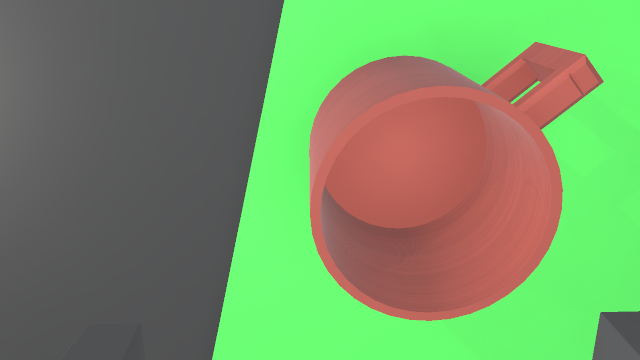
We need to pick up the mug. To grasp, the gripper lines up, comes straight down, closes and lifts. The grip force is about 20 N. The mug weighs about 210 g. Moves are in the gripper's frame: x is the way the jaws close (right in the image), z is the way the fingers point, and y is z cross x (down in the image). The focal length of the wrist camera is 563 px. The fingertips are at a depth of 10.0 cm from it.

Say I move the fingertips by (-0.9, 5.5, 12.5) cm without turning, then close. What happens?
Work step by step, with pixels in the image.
Open fingertips: (219, 277) and (410, 273)
Their height above the table: 4.1 cm
Way in: a finger hits the mug at (448, 310).
Answer: A finger hits the mug on the way in.

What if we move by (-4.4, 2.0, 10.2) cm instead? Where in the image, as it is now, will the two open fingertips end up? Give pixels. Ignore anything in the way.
(104, 228) and (328, 223)

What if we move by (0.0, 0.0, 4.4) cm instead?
(192, 243) and (510, 236)

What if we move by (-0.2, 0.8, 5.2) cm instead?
(193, 256) and (490, 250)

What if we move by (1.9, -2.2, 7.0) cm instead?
(273, 131) and (555, 126)
